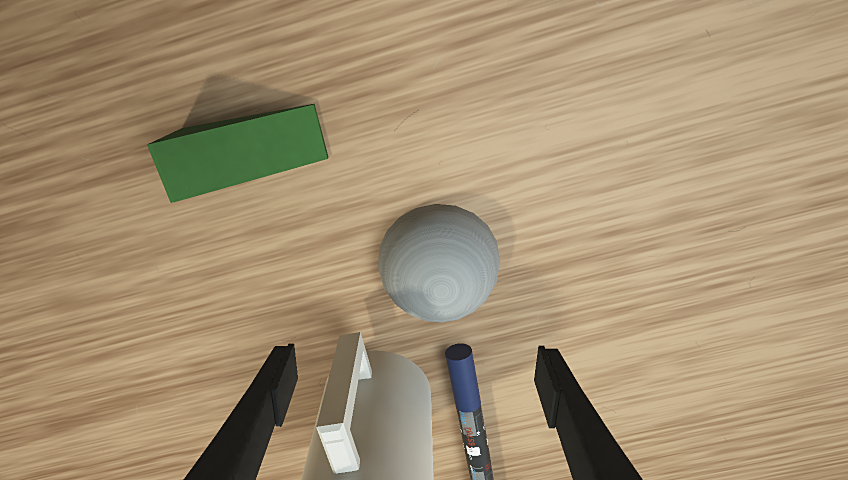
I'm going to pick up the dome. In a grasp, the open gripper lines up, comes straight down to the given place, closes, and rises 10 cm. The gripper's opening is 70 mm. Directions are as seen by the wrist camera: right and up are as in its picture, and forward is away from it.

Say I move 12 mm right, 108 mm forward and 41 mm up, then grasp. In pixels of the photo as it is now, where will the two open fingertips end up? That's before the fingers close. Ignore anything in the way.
(373, 228) and (511, 230)

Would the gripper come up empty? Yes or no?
Yes
